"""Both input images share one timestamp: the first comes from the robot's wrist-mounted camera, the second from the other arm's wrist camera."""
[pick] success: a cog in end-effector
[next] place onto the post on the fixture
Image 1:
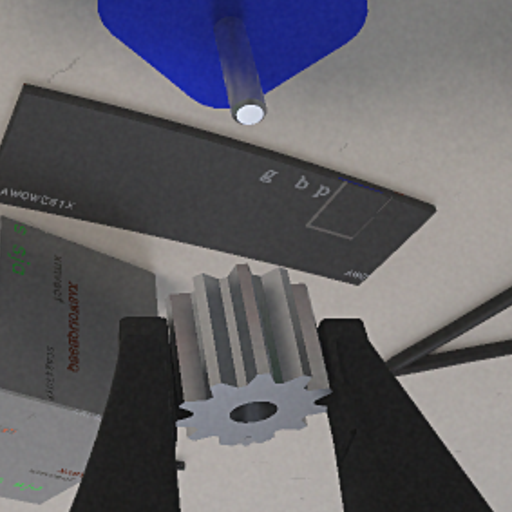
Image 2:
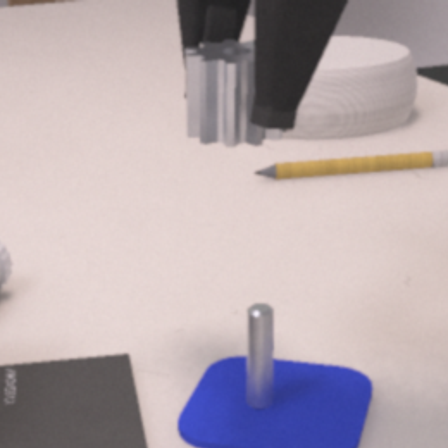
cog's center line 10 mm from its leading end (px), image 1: [245, 363]
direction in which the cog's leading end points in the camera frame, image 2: [0.02, 0.83, 0.55]
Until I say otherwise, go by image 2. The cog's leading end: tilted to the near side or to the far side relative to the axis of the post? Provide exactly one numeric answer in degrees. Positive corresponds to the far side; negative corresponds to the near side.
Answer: 2
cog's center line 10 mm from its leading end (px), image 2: [236, 88]
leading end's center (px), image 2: [235, 131]
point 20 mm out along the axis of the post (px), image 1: [266, 191]
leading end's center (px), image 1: [234, 308]
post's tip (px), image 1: [249, 114]
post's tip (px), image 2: [260, 307]
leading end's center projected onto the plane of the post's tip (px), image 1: [206, 122]
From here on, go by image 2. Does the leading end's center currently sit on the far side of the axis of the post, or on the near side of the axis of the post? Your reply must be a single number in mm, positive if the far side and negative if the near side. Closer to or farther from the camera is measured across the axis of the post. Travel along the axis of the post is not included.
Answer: 5.9
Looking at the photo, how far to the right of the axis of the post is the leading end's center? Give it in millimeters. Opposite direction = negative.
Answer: -6.2
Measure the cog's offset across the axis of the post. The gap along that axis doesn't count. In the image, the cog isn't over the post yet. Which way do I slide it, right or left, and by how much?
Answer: Right, 6.2 mm
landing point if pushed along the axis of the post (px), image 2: [236, 297]
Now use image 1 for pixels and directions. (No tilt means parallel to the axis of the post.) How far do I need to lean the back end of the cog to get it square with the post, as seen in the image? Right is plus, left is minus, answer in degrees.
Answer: -3°
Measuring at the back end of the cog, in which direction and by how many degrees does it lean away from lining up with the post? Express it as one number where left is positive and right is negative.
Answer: -3°
